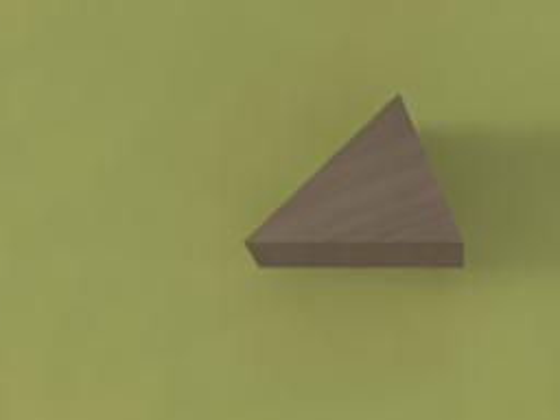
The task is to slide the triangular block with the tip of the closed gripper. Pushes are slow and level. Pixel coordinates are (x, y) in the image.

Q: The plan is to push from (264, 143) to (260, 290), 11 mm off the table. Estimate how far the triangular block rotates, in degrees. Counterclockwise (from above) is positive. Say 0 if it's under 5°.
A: 15
